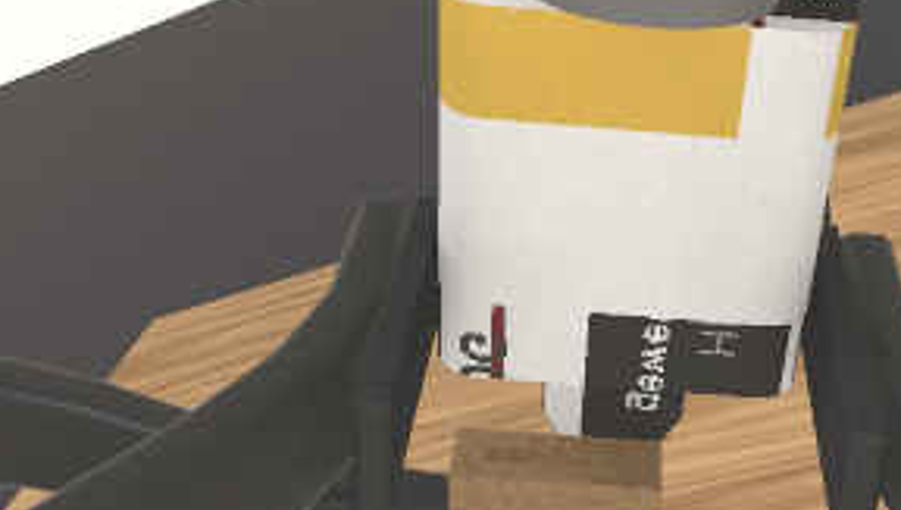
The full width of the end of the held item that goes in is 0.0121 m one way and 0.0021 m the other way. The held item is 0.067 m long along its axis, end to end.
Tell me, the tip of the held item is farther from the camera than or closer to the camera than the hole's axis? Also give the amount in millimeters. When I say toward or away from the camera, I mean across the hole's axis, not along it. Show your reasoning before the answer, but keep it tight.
Tip at [610, 432], hole at [557, 457]
Gap along the axis ≈ 1.0 mm
Pushed straight in, it lands at [609, 442]
Its miss has a component of 18.7 px farther from the camera
Scale that way ≈ 6.11 px/mm
Offset = 18.7 / 6.11 = 3.1 mm
Answer: farther, 3.1 mm

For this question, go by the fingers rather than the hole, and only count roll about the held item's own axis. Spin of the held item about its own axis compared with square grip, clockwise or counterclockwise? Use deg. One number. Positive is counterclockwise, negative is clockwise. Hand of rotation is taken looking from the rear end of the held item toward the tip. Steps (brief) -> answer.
Across its tip, its midline runs from [556, 428] to [663, 436]
Square in the fingers, that would run from [556, 428] to [663, 436]
So it's rolled about 0°
Answer: 0

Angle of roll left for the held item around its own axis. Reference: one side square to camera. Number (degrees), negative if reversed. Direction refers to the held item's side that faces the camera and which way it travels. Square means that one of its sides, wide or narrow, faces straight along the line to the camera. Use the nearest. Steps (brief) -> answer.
Across its tip, its midline runs from [556, 428] to [663, 436]
Square to the camera, that would run from [556, 427] to [663, 437]
So it's rolled about 2° right
Answer: -2

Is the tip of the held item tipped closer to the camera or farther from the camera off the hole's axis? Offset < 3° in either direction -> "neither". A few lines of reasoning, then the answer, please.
If it were straight, the held item would be seen about 59° from end-on
It's seen about 49° from end-on
Its rear end leans 59 - 49 = 10° closer to the camera, so its tip points farther from the camera
Answer: farther

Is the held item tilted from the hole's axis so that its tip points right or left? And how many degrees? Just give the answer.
left, 1°

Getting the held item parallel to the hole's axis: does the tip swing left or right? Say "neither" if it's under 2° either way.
neither

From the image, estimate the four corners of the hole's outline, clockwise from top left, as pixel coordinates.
[487, 446], [629, 454], [628, 469], [485, 460]

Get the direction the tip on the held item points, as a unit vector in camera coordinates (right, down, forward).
[-0.08, 0.78, 0.63]

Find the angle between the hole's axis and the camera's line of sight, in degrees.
58°
